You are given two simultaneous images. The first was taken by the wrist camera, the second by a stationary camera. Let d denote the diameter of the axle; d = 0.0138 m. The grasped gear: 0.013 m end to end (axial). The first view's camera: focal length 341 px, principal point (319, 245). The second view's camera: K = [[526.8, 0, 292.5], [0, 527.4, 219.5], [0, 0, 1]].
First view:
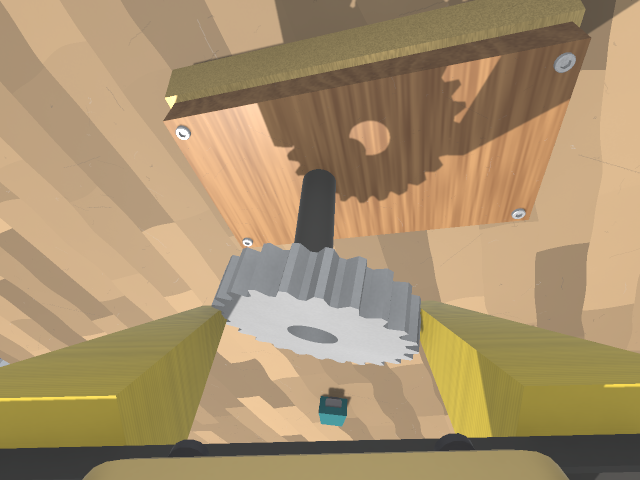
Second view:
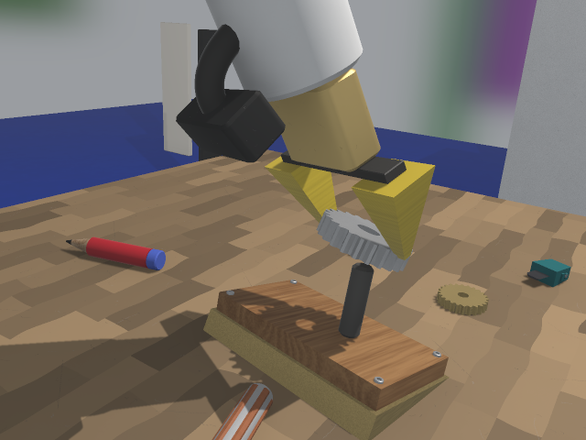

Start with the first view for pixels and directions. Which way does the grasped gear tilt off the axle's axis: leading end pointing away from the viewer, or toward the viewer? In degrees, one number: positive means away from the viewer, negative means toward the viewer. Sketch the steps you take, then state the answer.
Leading end at (321, 294)
10 mm back along its center line: (314, 326)
If it were straight, that would be at (319, 325)
The difference has a component of 2.5 px away from the viewer
At about 1.57 px/mm, that's 2.5 / 1.57 = 1.6 mm
Its rear end leans asin(1.6 / 10) = 9° that way, so its leading end points toward the viewer
Answer: -9

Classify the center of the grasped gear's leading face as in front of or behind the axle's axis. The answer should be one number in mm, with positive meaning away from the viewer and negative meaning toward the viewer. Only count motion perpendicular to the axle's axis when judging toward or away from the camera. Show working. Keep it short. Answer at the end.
The first view: leading end at (321, 294), axle at (311, 272)
The second view: leading end at (360, 248), axle at (363, 265)
Let g be the gap along the axis, d the offset away from the first view's camera, and s the offset to the right in the first view
s ≈ 3.8 mm
In the first view it looks 6.6 mm out along the axis: 0.82 g + 0.57 d - 0.01 s = 6.6
In the second view it looks -4.5 mm across the axis (right is positive): 0.75 d - 0.66 s = -4.5
Solving: g = 9.9 mm, d = -2.7 mm
Answer: -2.7
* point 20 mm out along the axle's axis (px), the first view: (306, 328)
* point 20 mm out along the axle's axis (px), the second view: (370, 234)
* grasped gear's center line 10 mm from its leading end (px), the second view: (366, 233)
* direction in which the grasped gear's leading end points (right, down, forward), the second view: [-0.38, 0.89, 0.24]
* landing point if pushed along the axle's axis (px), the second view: (356, 263)
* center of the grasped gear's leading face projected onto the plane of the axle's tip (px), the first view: (323, 268)
